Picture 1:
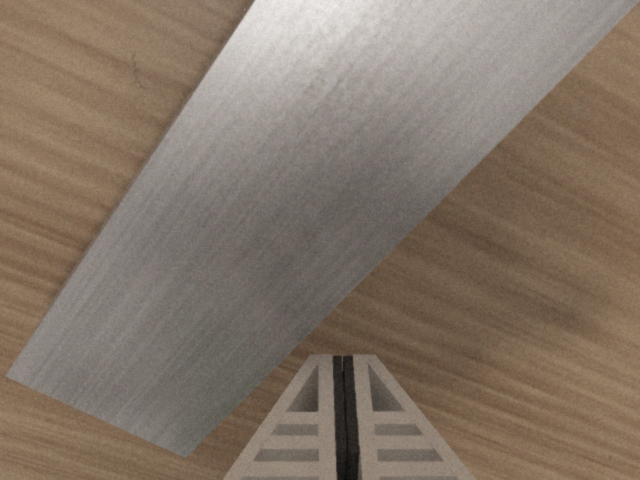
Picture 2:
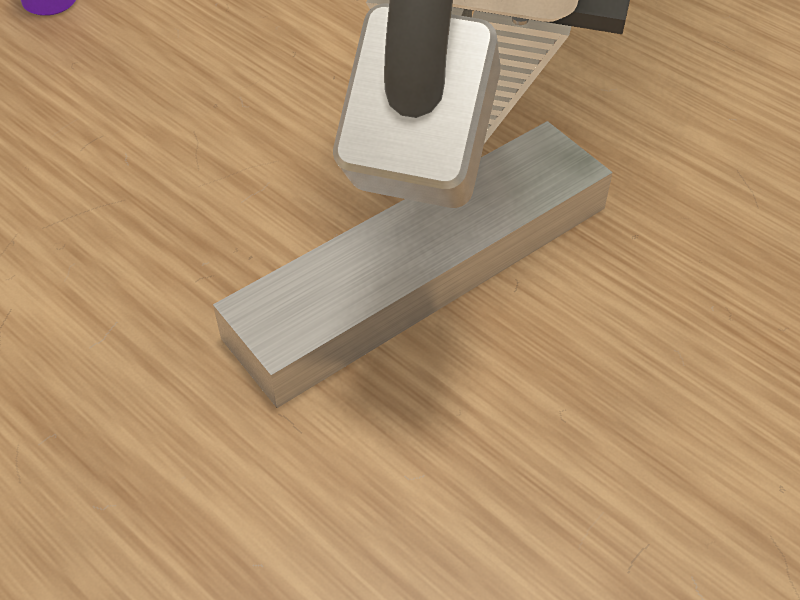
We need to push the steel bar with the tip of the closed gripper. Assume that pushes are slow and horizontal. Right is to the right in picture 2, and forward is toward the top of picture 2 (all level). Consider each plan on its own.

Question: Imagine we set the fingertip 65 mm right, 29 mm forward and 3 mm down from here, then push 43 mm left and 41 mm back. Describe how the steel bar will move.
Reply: It slides along with almost no turn.

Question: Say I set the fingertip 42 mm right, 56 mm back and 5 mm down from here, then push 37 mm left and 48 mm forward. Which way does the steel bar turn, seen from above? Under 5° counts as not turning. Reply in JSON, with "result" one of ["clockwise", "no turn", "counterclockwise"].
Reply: {"result": "counterclockwise"}

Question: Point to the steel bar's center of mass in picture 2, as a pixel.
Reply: [423, 253]

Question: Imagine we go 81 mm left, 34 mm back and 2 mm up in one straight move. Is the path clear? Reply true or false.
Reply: true

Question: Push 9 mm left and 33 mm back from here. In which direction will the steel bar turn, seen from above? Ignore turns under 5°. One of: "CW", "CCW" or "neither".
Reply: CW

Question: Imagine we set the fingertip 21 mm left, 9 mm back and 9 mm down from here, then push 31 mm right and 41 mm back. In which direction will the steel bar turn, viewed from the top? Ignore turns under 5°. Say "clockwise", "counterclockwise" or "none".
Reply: clockwise

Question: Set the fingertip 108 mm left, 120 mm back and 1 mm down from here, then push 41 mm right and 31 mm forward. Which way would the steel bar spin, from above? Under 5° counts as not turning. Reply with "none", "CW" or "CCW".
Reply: none

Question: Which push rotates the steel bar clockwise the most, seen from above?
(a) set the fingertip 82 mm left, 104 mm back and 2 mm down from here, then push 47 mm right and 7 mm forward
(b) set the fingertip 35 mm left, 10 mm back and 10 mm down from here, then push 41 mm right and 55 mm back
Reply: (b)

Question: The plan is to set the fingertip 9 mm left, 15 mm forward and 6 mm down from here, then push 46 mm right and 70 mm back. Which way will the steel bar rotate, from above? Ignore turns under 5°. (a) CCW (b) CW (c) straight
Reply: b

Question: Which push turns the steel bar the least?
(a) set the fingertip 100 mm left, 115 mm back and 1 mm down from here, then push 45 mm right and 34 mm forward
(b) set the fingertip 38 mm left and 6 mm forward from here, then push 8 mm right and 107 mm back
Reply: (a)

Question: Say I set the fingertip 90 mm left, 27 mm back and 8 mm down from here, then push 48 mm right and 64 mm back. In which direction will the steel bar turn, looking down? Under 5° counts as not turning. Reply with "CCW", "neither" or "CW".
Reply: CCW

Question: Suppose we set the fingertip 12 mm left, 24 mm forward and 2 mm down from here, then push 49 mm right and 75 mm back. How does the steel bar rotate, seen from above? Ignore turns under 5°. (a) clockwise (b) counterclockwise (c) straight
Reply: a

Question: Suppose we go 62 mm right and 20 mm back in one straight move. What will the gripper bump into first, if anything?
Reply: The steel bar
